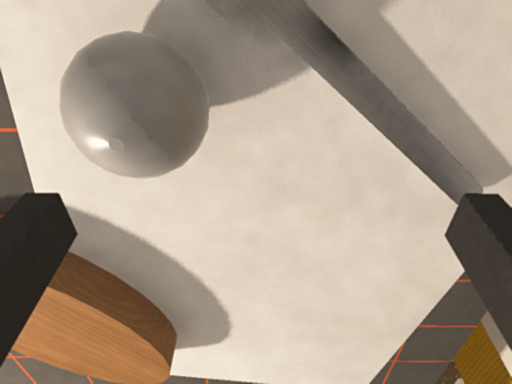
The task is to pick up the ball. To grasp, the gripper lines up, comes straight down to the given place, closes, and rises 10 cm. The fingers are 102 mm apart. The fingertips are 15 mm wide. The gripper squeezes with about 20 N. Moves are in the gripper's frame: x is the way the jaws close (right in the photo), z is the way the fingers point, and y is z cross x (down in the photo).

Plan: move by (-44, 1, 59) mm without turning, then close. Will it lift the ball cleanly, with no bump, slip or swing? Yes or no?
Yes

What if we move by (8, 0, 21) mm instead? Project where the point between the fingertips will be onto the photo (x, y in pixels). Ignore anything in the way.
(287, 170)

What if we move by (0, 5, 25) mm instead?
(260, 174)

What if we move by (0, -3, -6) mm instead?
(260, 220)

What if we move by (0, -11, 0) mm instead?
(260, 183)
